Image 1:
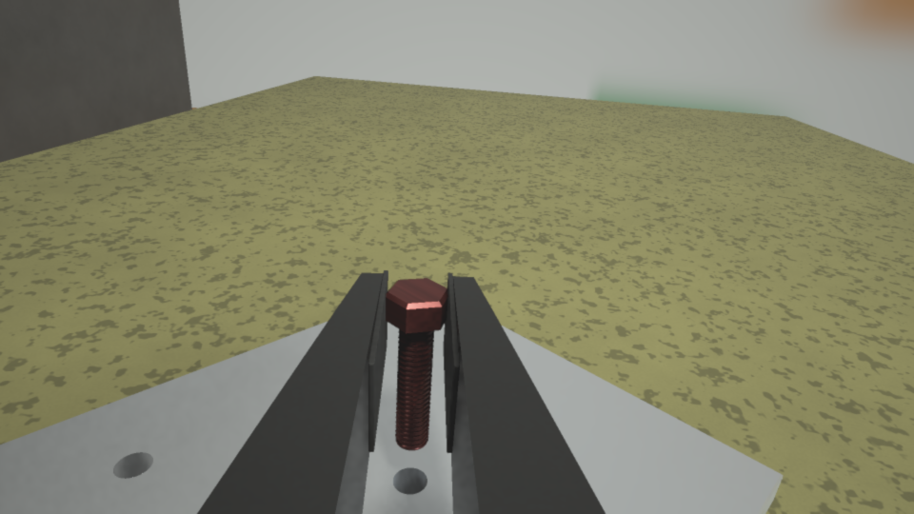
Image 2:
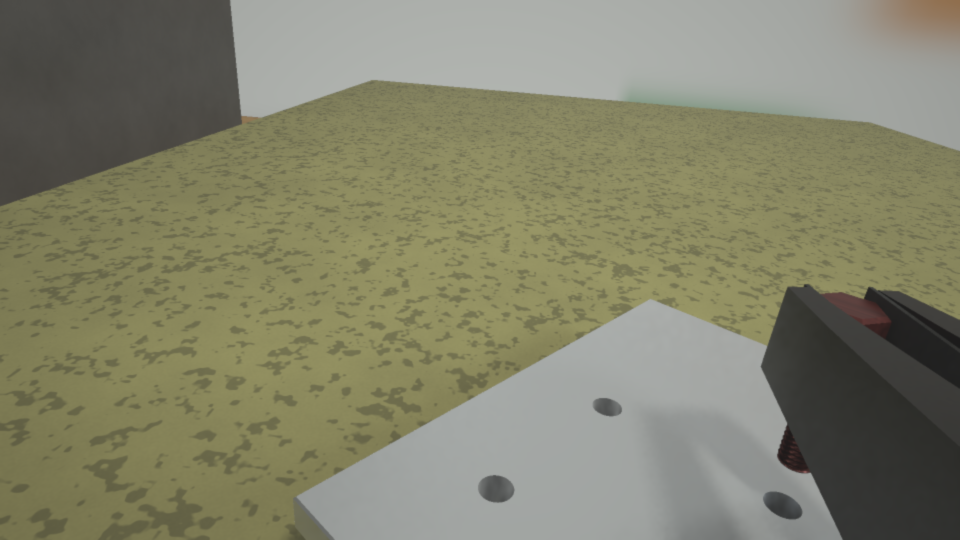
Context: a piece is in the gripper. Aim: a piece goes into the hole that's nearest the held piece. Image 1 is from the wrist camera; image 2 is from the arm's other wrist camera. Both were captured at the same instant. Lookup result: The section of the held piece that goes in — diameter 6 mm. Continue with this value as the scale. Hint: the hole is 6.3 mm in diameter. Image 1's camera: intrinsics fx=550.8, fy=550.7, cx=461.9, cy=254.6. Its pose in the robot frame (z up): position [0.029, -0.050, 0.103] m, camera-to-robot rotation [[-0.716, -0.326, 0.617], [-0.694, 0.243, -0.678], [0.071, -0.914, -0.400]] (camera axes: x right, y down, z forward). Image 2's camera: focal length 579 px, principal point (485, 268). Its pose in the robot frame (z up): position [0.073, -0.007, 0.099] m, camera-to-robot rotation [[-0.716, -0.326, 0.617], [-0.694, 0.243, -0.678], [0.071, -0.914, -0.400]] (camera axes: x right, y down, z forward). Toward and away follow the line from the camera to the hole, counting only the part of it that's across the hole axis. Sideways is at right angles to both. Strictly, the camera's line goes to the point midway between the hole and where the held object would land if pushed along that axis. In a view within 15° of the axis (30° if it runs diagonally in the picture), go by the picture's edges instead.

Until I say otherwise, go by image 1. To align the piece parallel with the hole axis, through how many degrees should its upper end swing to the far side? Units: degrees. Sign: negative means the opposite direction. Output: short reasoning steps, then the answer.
If it were straight, the piece would be seen about 48° from end-on
It's seen about 48° from end-on
Its upper end leans 48 - 48 = 0°
Final answer: 0
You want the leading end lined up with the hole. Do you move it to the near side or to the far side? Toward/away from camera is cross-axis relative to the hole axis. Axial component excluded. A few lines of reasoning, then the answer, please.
Image 1: leading end at (411, 439), hole at (410, 480)
Image 2: leading end at (795, 461), hole at (782, 505)
Let g be the gap along the axis, d the offset away from image 1's camera, and s the offset to the right in image 1
s ≈ 0.0 mm
In image 1 it looks 6.7 mm out along the axis: 0.69 g + 0.72 d = 6.7
In image 2 it looks -0.4 mm across the axis (right is positive): -0.64 d + 0.77 s = -0.4
Solving: g = 9.1 mm, d = 0.6 mm
Final answer: near side
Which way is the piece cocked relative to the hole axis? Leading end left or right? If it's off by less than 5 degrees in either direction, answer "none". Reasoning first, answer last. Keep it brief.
Leading end at (411, 439)
20 mm back along its center line: (415, 343)
If it were straight, that would be at (416, 344)
The difference has a component of 0.1 px left
At about 6.15 px/mm, that's 0.1 / 6.15 = 0.0 mm
Its upper end leans asin(0.0 / 20) = 0° that way
Final answer: none
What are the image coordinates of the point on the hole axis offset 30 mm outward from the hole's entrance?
(416, 341)
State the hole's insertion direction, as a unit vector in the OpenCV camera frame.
[-0.07, 0.91, 0.40]
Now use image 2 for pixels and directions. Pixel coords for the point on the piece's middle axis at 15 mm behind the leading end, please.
(821, 387)
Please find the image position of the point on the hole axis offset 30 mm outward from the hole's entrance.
(836, 358)
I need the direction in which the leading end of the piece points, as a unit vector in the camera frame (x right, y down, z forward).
[-0.07, 0.92, 0.39]
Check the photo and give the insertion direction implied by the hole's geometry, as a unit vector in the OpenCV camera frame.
[-0.07, 0.91, 0.40]
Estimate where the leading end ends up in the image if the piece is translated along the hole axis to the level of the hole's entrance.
(780, 502)
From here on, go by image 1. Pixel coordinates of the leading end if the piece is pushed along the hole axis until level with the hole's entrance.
(410, 478)
